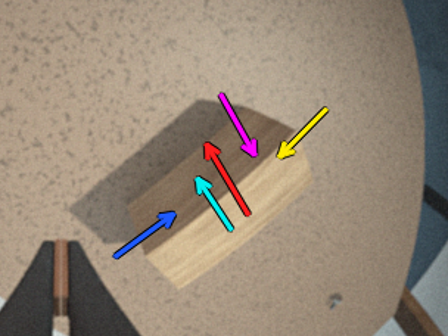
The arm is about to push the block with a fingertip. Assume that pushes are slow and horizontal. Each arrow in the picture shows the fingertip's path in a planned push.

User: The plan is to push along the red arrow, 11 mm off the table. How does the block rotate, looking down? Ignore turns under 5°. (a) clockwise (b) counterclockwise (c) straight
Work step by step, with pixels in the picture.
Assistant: The push goes from (247, 213) to (206, 145).
In the picture, it goes mostly up.
The center of mass is at (219, 195). Projected to the push's height, it's at (208, 183).
The push's line passes right of the center of mass.
Pushing up, right of the center of mass, turns it counterclockwise.
Answer: b
